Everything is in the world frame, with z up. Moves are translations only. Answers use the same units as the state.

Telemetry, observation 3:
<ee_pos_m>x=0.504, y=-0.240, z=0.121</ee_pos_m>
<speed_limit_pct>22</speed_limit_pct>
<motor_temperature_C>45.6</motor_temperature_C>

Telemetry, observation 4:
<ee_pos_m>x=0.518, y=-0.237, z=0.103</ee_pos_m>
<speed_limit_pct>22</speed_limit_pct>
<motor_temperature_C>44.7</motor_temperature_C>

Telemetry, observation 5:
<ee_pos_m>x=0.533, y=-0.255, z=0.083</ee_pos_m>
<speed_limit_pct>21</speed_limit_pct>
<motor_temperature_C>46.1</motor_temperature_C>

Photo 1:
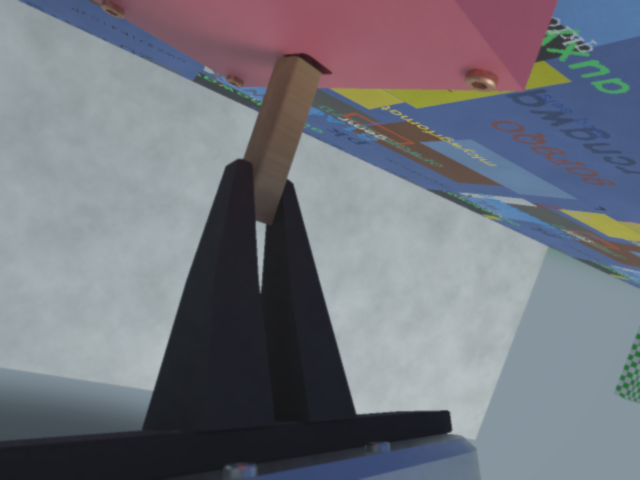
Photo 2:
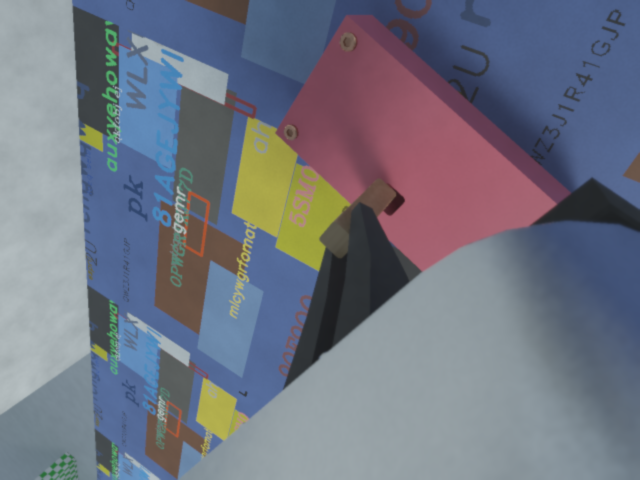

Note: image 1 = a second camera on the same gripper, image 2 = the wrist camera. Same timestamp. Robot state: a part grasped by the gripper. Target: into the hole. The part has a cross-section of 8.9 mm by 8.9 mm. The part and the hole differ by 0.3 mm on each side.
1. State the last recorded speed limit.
21%
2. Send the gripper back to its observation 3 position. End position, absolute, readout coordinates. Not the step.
x=0.504, y=-0.240, z=0.121
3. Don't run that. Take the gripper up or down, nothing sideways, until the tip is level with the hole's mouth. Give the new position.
x=0.533, y=-0.255, z=0.083
